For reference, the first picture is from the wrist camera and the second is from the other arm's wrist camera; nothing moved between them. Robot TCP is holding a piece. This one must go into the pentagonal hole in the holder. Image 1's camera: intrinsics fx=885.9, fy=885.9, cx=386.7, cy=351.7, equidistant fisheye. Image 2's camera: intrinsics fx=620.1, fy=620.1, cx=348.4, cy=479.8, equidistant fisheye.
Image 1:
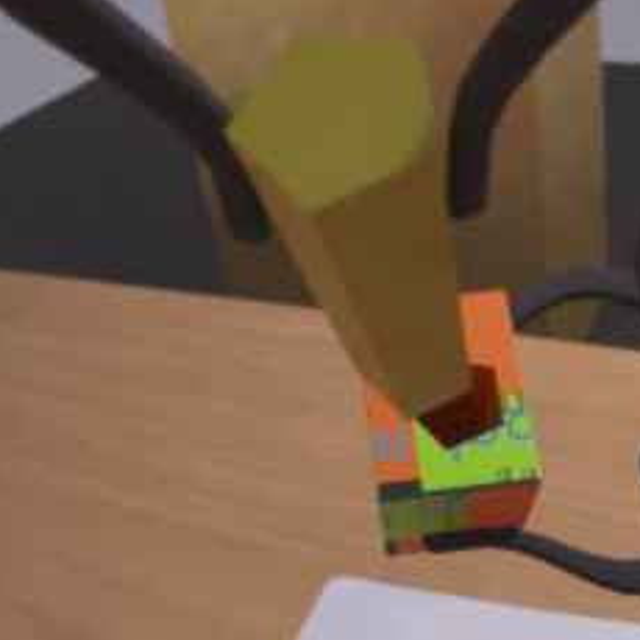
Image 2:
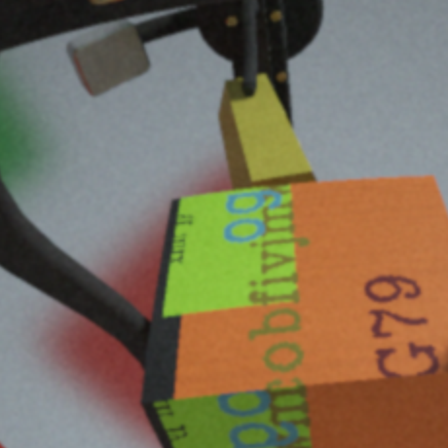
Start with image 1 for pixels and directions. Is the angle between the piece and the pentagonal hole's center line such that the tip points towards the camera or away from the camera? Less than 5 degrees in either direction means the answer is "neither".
away
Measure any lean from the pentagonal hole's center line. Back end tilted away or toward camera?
toward
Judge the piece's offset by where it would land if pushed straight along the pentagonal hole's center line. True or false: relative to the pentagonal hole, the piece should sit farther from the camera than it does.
True
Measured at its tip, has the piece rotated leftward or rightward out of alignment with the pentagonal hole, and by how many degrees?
Rightward, 5°
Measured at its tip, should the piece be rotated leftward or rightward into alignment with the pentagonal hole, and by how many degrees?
Leftward, 5°
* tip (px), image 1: x=417, y=362
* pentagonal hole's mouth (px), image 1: x=456, y=400
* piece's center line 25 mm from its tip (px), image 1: x=405, y=325
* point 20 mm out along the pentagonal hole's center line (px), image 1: x=459, y=367
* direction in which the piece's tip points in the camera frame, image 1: [0.13, 0.31, 0.94]
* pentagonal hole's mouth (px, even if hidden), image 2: x=294, y=247
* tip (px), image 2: x=286, y=211
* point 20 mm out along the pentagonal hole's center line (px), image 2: x=291, y=199
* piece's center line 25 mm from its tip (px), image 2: x=273, y=174
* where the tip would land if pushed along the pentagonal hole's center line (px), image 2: x=290, y=280
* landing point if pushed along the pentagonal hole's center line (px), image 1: x=418, y=412
